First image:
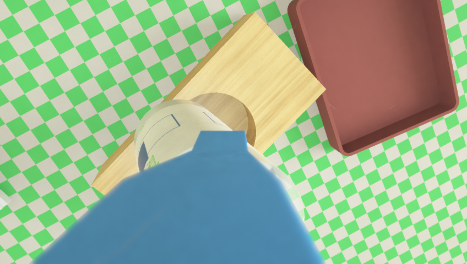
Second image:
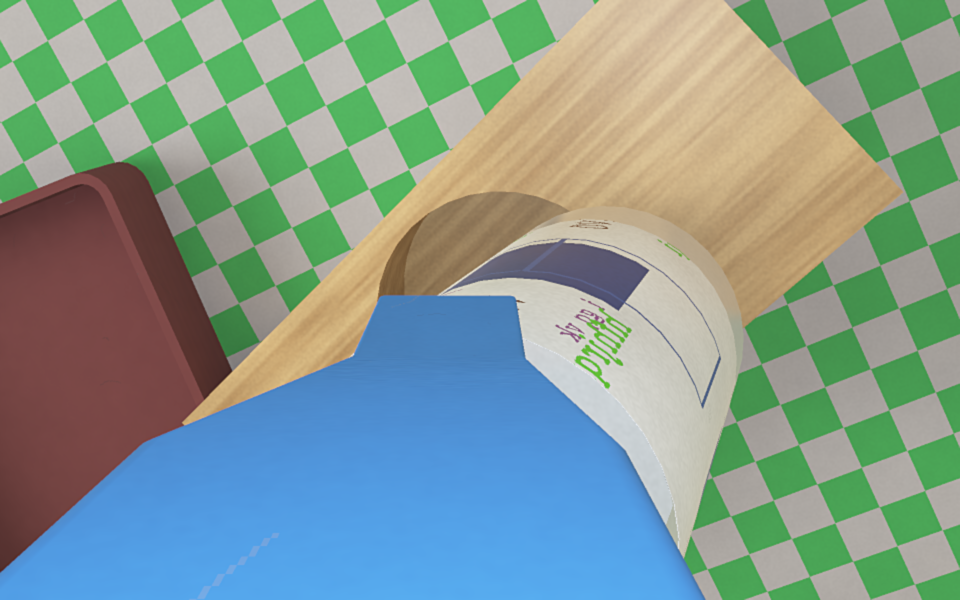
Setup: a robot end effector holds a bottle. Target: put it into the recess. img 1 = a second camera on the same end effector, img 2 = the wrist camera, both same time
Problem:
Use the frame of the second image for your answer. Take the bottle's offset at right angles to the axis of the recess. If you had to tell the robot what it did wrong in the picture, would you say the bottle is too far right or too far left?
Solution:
I'd say it's too far right.
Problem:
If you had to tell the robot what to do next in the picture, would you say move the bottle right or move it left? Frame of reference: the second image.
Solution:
I'd say move it left.
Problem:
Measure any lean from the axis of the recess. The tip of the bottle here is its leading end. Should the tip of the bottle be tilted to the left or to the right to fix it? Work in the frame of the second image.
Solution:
The tip should be tilted to the left.
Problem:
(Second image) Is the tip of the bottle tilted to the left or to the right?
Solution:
The tip is tilted to the right.
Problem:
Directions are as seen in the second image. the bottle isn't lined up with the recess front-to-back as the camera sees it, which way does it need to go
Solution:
back, away from the camera
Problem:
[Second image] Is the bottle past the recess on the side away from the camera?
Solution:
No
